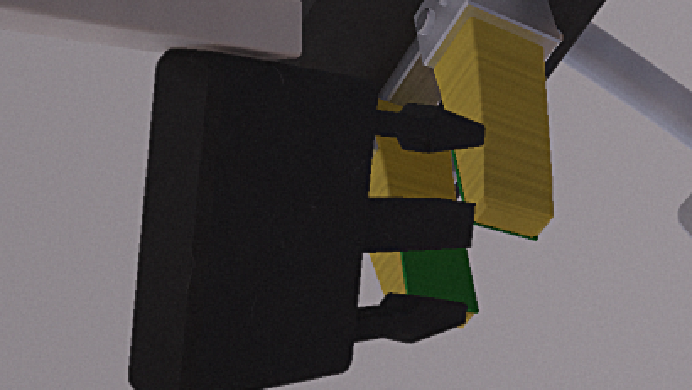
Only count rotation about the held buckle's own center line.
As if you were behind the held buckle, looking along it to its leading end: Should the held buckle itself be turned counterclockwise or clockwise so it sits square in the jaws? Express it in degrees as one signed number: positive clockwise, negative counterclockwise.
-6.3
